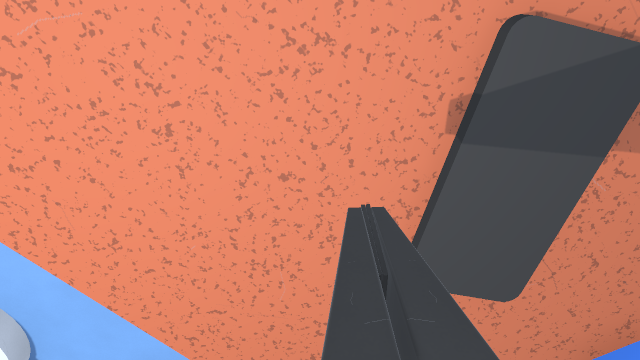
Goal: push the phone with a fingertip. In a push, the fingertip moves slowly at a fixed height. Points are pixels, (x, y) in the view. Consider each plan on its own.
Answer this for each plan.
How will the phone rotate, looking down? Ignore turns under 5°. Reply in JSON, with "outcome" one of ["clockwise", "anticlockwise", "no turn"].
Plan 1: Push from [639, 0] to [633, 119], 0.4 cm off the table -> {"outcome": "clockwise"}
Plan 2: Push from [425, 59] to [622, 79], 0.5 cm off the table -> {"outcome": "clockwise"}
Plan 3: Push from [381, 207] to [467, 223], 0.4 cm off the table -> {"outcome": "anticlockwise"}
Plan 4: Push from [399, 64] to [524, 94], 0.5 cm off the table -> {"outcome": "clockwise"}
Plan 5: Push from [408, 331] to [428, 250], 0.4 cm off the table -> {"outcome": "clockwise"}
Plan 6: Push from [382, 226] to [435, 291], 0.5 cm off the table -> {"outcome": "anticlockwise"}
